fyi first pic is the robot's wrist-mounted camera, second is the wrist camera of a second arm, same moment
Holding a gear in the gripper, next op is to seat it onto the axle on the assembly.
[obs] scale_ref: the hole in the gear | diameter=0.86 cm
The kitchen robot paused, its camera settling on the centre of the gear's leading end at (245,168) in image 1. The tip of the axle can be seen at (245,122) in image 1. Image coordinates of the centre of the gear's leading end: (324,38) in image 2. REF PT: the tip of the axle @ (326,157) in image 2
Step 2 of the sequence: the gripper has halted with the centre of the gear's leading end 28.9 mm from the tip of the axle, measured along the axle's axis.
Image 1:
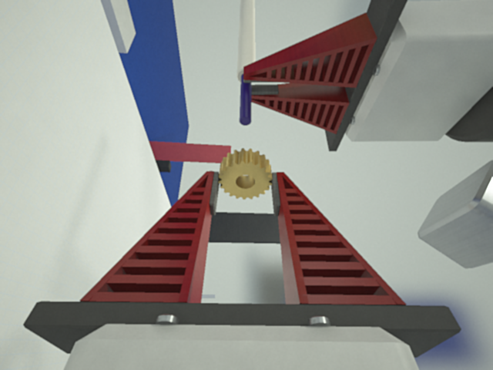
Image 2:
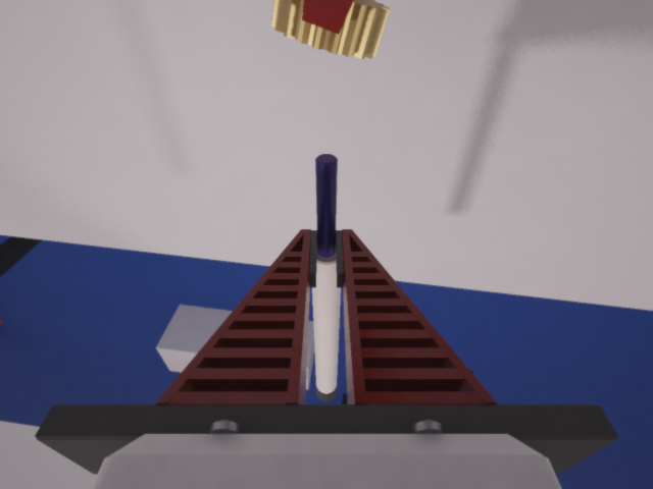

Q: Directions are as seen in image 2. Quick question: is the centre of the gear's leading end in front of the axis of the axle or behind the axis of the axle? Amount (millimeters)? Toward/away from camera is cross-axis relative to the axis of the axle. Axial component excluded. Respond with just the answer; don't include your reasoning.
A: 0 mm
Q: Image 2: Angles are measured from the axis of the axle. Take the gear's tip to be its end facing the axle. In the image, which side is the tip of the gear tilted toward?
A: Left
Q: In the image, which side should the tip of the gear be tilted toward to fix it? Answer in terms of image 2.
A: Right
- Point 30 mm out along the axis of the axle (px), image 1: (244,170)
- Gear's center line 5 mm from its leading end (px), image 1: (245,176)
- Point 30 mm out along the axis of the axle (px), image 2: (326,32)
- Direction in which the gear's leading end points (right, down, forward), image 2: [-0.25, 0.72, 0.65]
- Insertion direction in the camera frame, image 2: [0.00, 0.75, 0.66]
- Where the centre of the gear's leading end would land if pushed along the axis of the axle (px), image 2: (325,158)
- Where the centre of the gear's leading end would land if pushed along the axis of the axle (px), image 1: (246,122)
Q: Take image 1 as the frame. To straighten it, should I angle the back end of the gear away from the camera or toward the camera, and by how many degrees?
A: Away from the camera, 14 degrees
